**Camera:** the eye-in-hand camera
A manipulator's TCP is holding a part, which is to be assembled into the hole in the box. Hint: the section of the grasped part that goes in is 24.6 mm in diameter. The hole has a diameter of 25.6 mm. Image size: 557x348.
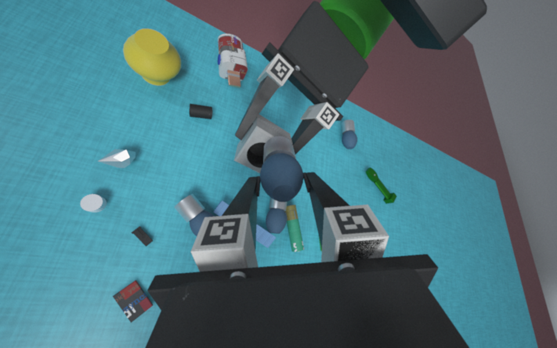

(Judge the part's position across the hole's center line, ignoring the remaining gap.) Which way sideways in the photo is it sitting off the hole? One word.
right

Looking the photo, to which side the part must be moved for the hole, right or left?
Left

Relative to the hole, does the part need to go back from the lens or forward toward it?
Back from the lens, 7 mm.

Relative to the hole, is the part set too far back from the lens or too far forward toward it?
Too far forward toward the lens, 7 mm.
